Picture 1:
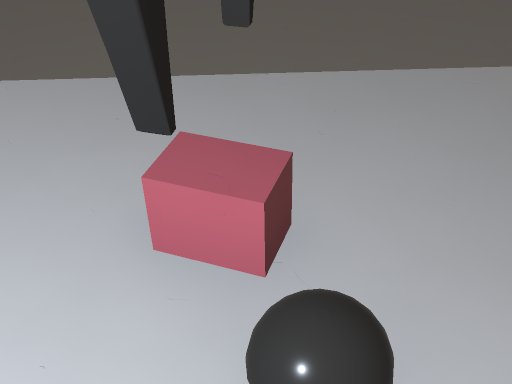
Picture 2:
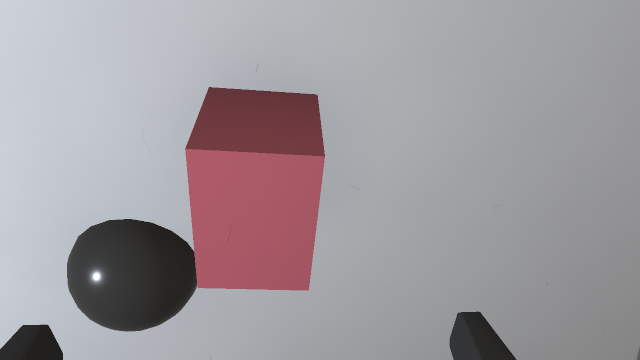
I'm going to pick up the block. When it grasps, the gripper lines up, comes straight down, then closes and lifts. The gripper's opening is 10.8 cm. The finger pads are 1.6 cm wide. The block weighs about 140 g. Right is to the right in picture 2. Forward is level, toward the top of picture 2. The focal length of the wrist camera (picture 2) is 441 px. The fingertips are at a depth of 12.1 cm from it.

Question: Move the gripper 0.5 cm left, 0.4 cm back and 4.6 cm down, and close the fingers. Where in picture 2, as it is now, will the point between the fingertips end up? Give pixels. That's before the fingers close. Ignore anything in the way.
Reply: [253, 231]

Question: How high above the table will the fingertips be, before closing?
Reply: 5.6 cm

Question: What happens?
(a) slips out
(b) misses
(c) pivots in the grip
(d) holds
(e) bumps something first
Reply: b
